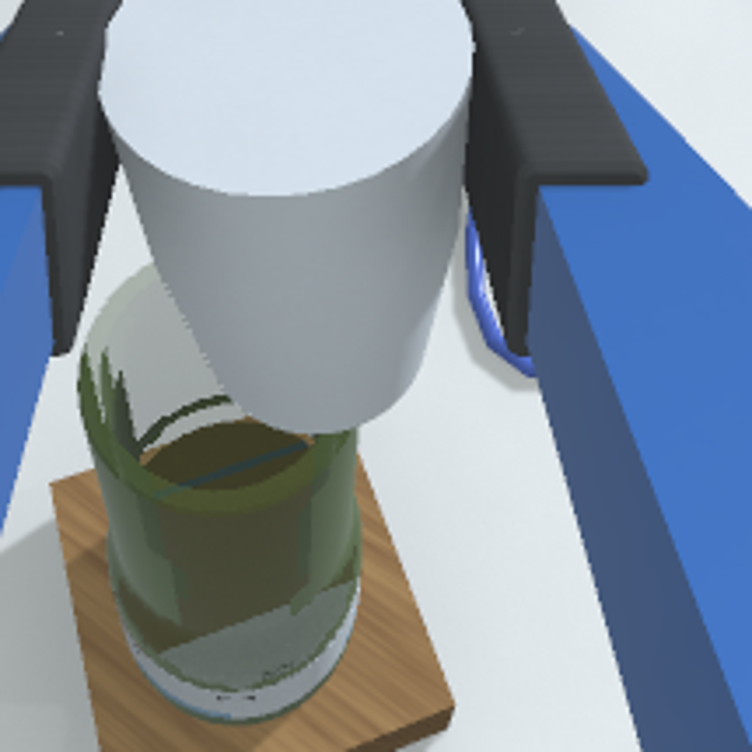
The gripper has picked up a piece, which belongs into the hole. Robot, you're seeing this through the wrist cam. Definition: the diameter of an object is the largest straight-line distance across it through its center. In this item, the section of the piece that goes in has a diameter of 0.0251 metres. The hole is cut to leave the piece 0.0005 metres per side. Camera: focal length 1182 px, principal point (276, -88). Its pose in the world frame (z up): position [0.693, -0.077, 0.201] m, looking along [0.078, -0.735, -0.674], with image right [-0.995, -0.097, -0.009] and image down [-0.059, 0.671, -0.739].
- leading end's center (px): (316, 328)
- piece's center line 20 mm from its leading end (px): (299, 182)
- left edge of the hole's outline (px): (99, 371)
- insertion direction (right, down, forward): [0.01, 0.74, 0.67]
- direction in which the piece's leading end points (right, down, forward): [0.09, 0.79, 0.61]
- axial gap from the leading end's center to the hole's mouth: 24.0 mm
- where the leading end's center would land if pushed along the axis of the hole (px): (313, 446)
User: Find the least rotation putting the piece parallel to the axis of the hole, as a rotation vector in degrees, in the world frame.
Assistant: [-4, -5, 0]
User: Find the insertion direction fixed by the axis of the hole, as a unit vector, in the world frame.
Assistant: [0.00, 0.00, -1.00]
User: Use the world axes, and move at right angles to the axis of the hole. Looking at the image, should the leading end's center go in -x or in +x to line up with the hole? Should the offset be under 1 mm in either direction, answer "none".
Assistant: +x
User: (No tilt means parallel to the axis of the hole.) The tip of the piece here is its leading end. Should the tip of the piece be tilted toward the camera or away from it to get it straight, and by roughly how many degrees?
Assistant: Away from the camera, 5°
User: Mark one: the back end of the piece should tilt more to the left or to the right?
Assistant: right
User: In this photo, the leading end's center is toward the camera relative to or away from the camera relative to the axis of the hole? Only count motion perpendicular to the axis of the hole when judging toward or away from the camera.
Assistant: toward
